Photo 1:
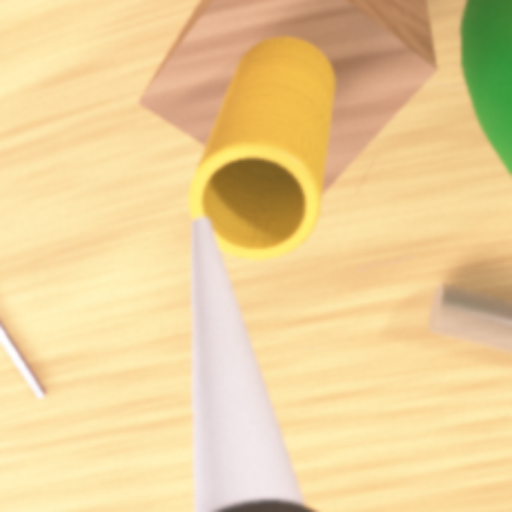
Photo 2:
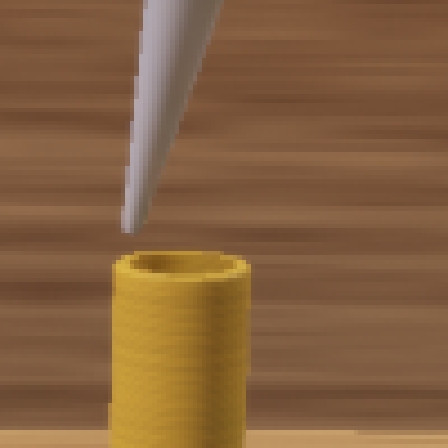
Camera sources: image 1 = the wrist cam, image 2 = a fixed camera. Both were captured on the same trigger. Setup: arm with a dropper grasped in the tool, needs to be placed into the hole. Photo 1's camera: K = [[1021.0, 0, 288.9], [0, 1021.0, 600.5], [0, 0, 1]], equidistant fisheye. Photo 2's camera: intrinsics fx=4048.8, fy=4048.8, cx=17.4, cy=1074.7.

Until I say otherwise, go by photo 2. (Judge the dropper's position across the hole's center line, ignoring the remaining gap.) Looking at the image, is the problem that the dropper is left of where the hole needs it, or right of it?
It's left of it.

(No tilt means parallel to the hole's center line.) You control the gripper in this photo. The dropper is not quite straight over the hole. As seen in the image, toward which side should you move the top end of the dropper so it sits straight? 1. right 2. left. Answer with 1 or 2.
2

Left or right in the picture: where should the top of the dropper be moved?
Left

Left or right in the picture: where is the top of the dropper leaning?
Right

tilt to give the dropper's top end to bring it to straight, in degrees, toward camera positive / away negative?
-19°

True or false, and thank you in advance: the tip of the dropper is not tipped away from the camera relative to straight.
False

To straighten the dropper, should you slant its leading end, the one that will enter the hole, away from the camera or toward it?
toward
